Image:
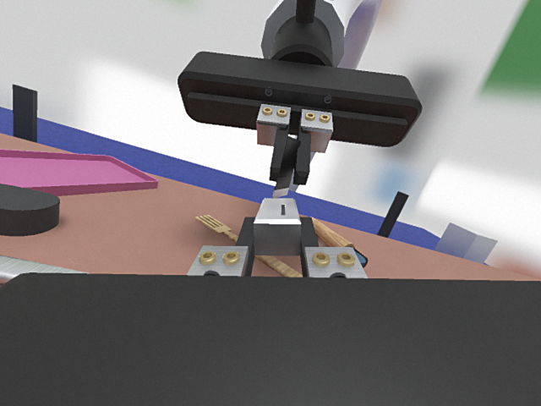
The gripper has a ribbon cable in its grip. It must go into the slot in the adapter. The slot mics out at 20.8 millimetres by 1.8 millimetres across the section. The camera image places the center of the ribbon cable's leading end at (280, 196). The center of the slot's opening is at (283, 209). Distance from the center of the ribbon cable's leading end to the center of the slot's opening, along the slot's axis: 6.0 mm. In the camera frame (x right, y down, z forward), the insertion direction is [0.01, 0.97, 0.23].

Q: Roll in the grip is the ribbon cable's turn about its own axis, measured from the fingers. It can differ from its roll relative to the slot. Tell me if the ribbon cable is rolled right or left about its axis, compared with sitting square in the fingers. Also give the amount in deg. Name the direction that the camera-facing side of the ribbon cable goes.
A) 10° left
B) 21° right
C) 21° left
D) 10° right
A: C
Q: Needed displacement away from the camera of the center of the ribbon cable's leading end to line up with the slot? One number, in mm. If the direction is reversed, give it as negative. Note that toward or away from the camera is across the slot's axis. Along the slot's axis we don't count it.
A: -1.8
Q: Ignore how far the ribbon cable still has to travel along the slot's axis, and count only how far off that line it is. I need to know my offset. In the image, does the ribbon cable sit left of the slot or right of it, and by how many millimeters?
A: Left of it, 1.6 mm
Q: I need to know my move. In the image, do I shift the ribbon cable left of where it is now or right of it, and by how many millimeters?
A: Right of it, 1.6 mm
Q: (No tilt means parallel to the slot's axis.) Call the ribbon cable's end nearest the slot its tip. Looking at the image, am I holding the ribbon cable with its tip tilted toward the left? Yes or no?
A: Yes
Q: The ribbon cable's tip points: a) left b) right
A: a
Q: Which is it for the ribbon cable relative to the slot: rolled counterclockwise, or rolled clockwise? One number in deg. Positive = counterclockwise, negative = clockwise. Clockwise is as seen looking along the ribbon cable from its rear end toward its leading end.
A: -21
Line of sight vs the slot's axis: 75°
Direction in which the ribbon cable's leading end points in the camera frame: [-0.24, 0.94, 0.24]
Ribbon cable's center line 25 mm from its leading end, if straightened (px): (279, 144)
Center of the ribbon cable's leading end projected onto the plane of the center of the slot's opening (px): (280, 208)
